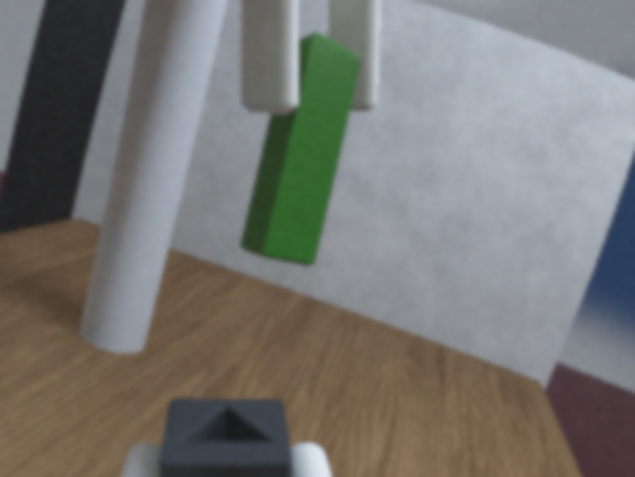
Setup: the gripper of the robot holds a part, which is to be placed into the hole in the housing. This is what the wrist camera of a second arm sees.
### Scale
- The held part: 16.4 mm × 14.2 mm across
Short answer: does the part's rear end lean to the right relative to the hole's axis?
yes

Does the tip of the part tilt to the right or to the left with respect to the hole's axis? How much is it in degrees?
12 degrees left

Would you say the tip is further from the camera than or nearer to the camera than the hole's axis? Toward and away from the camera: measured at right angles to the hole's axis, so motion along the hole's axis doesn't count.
further

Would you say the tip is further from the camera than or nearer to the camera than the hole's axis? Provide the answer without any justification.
further

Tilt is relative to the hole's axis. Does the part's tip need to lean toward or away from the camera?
It needs to lean away from the camera.

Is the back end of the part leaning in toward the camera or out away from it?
away

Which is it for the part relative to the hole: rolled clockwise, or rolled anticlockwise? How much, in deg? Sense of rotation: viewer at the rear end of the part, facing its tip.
44 degrees anticlockwise

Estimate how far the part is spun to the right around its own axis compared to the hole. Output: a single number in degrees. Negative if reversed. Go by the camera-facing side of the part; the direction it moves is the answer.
44

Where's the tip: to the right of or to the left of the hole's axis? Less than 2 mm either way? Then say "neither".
right

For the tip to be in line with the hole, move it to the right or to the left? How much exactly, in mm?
8.6 mm left
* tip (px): (271, 258)
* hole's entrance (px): (226, 428)
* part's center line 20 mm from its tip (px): (294, 162)
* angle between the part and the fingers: 17 degrees
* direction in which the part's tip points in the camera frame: [-0.22, 0.96, 0.17]
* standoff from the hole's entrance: 31.9 mm
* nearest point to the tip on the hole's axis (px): (226, 275)
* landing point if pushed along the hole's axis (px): (267, 401)
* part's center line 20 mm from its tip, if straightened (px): (273, 159)
